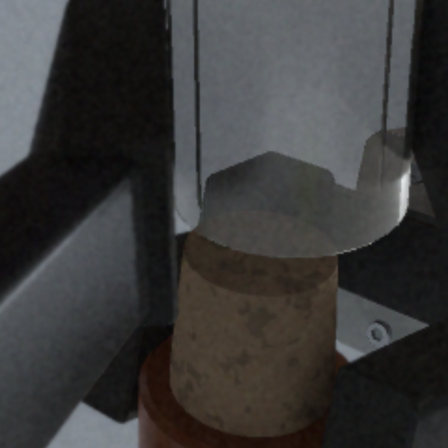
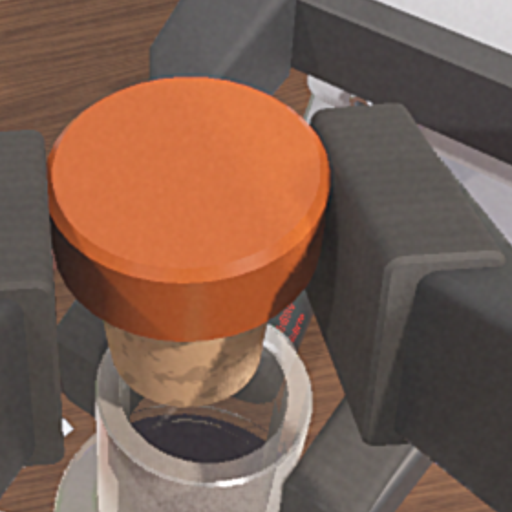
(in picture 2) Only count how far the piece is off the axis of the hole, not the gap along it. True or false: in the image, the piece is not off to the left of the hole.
False
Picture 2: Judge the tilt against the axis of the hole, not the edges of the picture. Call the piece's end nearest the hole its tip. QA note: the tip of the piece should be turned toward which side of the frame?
Left
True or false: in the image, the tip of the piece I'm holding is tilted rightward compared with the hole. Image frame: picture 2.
True
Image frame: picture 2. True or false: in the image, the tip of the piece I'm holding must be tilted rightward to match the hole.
False
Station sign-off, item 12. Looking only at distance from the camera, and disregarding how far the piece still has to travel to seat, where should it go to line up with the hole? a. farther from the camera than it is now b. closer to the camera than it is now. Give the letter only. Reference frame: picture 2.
b
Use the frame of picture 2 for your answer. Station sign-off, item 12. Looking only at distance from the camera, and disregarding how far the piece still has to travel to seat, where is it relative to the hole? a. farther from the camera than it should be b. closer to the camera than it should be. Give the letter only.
a
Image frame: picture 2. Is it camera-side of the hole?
No.
